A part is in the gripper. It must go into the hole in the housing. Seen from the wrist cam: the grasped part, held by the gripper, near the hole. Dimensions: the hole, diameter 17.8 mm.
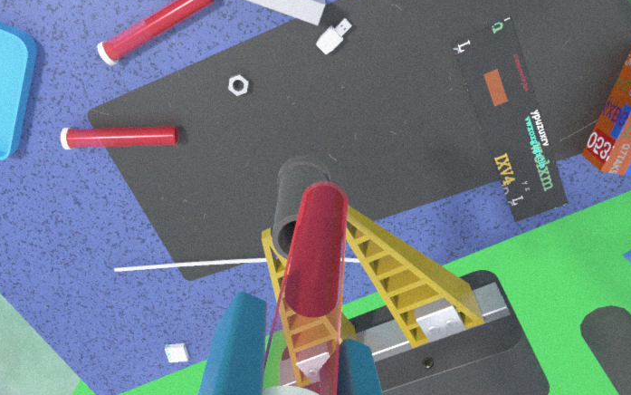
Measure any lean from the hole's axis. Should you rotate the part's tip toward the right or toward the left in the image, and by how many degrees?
Toward the left, 4°

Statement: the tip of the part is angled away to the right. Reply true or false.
true

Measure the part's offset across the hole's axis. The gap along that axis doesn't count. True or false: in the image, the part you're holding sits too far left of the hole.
False

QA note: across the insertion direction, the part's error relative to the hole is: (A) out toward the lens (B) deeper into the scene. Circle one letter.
A
